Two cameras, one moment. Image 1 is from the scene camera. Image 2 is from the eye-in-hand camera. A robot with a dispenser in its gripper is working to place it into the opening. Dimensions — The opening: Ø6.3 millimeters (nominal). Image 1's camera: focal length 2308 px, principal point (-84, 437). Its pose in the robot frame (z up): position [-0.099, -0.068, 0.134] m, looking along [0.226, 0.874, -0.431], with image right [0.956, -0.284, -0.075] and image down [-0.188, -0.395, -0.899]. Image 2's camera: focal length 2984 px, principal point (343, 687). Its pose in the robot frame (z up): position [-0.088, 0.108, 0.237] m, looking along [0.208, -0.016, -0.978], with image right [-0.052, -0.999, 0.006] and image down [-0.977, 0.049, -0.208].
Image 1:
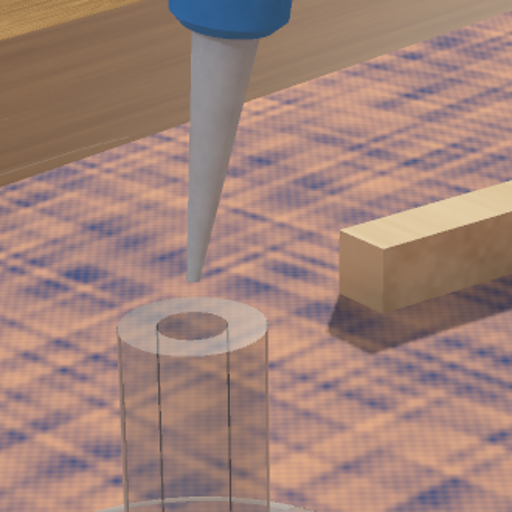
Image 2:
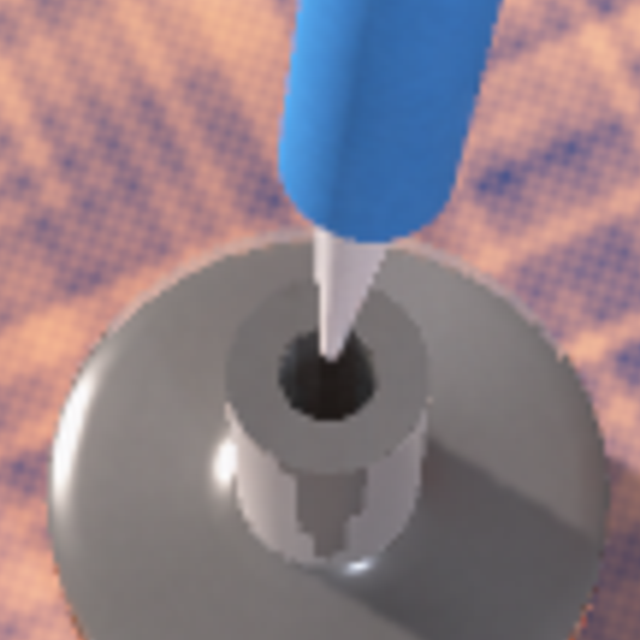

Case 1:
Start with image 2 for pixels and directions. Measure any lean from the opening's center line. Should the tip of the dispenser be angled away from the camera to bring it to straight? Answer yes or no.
yes
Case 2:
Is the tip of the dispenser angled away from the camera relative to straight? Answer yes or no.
no
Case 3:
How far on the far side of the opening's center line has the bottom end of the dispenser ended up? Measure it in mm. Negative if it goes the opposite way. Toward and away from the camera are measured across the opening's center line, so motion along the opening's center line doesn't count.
0
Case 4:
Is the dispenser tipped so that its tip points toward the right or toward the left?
Its tip points toward the left.
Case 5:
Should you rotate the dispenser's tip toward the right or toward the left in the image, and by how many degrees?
Toward the right, 4.8°
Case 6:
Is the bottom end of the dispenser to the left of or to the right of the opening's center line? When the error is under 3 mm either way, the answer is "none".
none
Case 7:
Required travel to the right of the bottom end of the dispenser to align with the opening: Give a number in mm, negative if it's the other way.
0
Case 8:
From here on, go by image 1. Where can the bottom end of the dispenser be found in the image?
(193, 279)
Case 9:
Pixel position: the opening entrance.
(192, 325)
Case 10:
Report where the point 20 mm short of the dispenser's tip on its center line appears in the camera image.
(222, 59)
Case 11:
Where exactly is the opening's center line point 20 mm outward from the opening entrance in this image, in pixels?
(186, 106)
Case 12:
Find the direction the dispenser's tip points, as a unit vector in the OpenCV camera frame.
[-0.06, 0.88, 0.48]
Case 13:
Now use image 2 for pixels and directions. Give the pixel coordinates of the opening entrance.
(328, 374)
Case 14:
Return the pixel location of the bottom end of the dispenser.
(330, 350)
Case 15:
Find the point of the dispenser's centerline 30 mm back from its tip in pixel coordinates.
(378, 106)
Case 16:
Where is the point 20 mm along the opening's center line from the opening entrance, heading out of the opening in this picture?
(328, 266)
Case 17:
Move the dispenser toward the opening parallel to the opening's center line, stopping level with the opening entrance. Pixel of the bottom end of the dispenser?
(330, 372)
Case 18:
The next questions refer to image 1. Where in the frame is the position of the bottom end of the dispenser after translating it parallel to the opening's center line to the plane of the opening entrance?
(194, 326)
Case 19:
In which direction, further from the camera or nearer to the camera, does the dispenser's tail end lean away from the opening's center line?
Nearer
